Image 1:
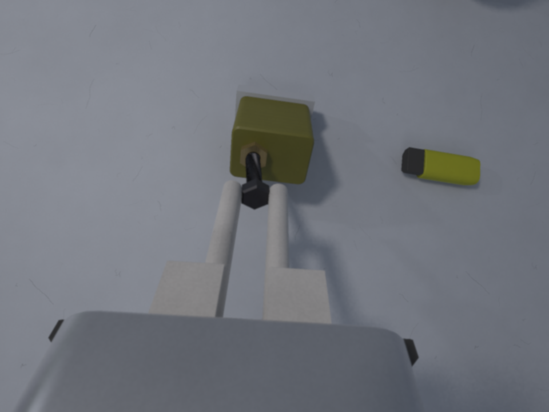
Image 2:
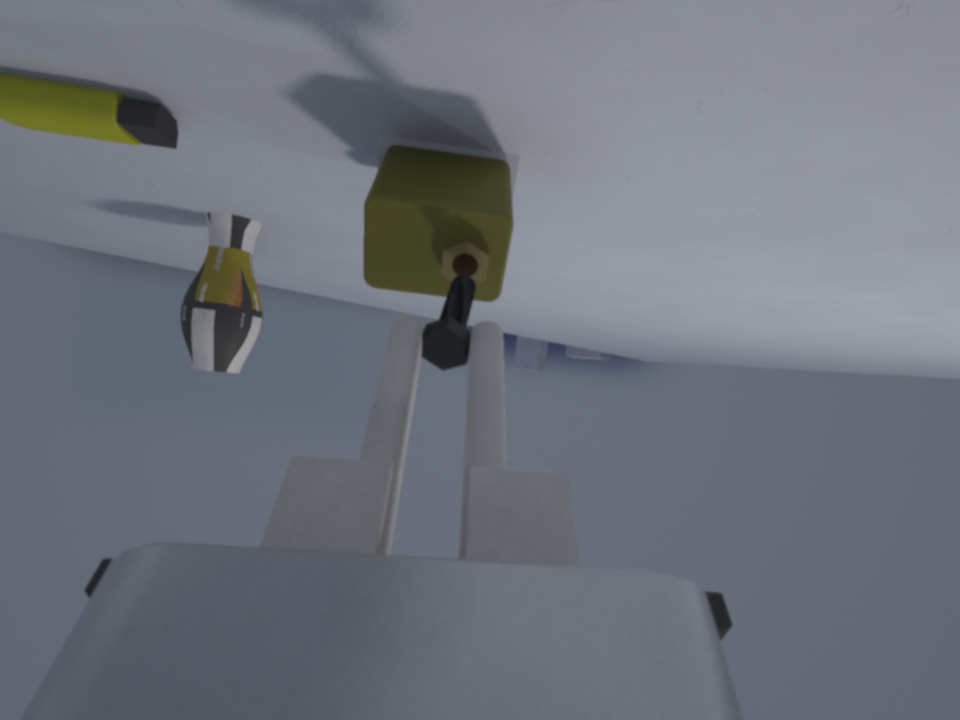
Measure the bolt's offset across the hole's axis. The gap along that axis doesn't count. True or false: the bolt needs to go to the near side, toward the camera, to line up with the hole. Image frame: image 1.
False
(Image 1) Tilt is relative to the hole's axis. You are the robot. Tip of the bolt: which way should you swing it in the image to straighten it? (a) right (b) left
a
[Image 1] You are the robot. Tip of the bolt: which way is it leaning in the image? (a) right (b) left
b
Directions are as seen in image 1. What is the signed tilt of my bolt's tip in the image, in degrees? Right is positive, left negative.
-6°
